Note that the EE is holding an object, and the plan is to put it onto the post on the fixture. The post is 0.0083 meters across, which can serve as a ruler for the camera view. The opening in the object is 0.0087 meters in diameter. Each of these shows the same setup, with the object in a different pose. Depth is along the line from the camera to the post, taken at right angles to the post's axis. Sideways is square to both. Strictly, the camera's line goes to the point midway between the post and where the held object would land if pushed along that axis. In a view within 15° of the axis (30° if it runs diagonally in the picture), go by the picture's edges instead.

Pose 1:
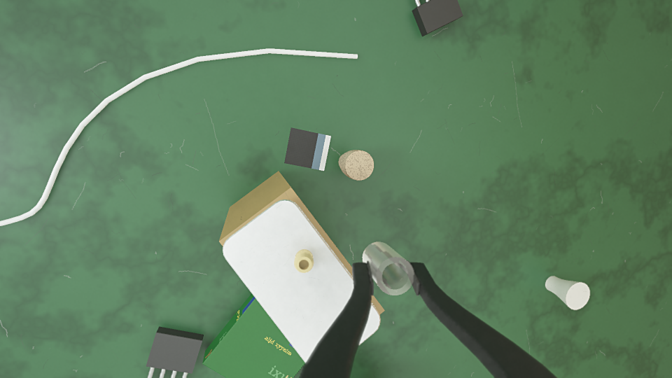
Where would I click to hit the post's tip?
(303, 264)

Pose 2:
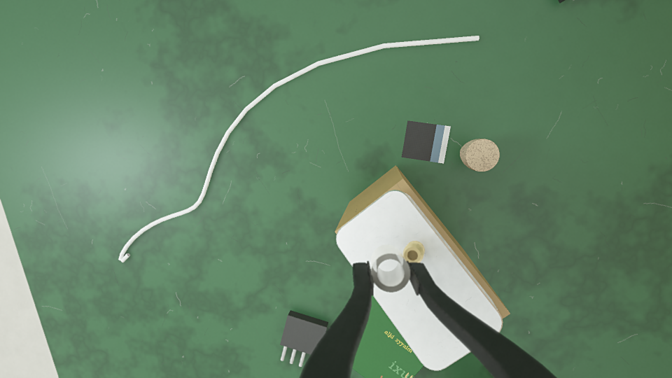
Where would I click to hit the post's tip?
(412, 255)

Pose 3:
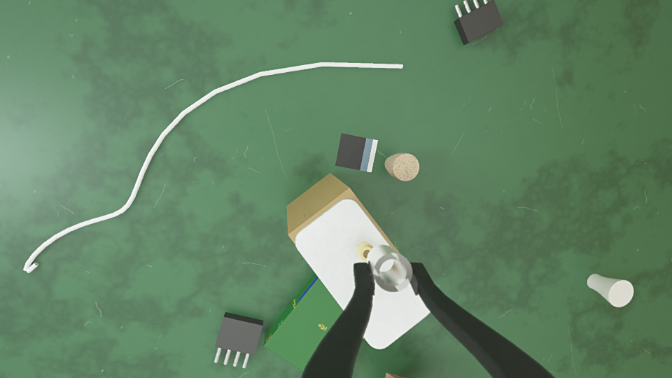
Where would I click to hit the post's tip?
(367, 254)

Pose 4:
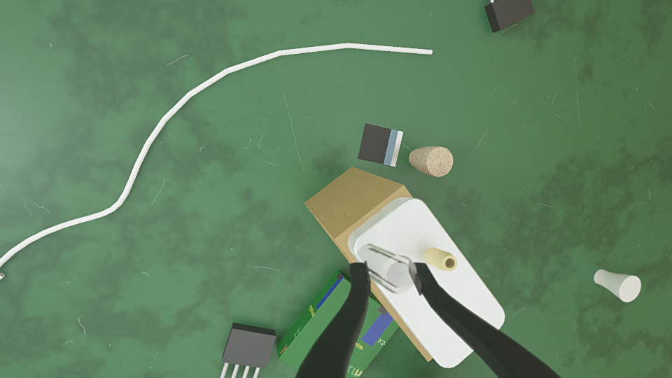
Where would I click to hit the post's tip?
(449, 263)

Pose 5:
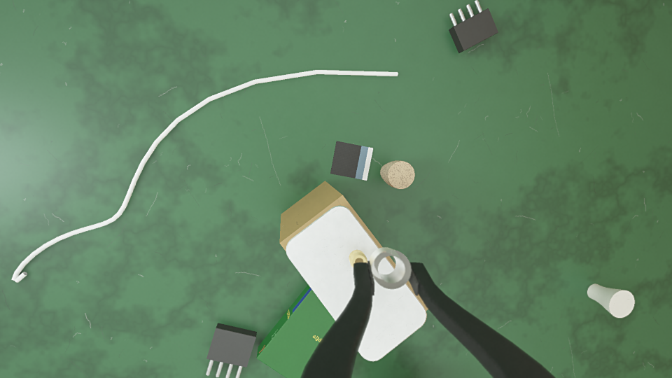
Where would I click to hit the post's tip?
(359, 262)
